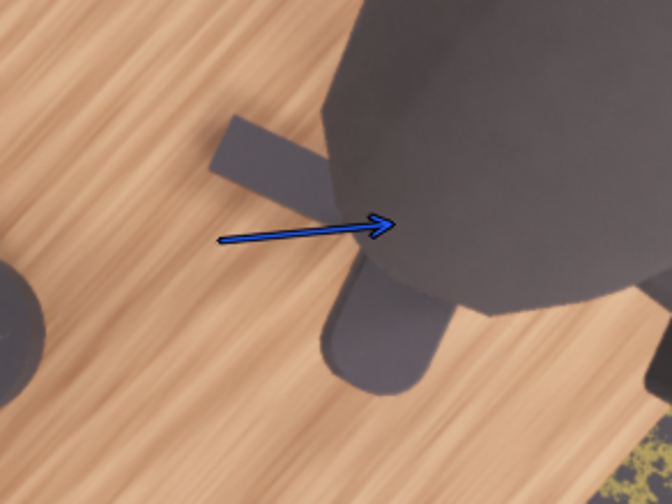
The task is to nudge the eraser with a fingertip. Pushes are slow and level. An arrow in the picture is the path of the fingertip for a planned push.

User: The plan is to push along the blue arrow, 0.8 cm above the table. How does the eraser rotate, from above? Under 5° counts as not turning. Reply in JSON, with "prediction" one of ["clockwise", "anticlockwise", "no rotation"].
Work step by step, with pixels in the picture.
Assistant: The push goes from [220, 240] to [390, 224].
In the picture, it goes mostly right.
The center of mass is at [288, 175].
The push's line passes below the center of mass.
Pushing right, below the center of mass, turns it counterclockwise.
Answer: {"prediction": "anticlockwise"}
